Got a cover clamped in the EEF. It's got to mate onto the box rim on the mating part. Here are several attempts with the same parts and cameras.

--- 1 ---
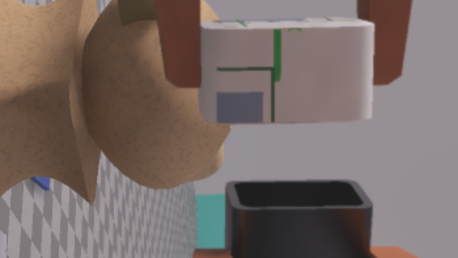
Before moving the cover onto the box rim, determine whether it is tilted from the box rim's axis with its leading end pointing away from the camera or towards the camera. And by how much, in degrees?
5 degrees towards
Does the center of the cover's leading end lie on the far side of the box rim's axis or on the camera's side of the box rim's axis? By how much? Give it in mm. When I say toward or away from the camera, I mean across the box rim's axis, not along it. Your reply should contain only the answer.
8.2 mm to the far side
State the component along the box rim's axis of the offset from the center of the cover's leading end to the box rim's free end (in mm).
11.8

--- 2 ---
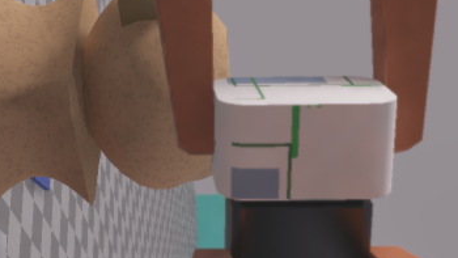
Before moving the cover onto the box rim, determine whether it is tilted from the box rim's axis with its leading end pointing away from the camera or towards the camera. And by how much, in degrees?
0 degrees
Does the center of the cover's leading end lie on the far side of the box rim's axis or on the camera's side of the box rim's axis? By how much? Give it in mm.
0.0 mm
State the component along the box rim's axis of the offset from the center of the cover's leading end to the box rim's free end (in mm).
2.3

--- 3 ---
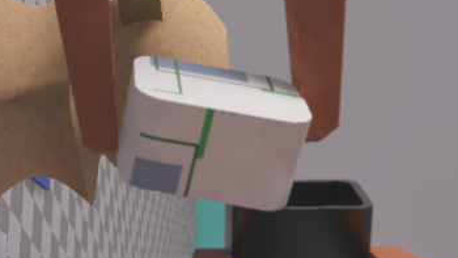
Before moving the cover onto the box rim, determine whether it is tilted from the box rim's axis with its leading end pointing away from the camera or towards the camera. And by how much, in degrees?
6 degrees away
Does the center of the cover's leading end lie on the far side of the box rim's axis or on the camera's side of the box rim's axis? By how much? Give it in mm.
2.3 mm to the camera's side
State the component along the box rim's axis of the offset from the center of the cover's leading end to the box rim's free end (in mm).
3.8

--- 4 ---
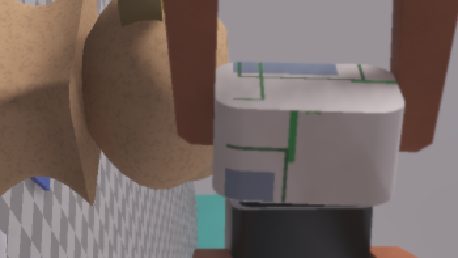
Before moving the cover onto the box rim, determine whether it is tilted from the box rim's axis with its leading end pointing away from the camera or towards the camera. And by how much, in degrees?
9 degrees away
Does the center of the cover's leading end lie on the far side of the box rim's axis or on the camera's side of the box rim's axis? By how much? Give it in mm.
4.6 mm to the camera's side
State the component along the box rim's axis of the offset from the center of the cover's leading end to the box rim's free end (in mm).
4.8
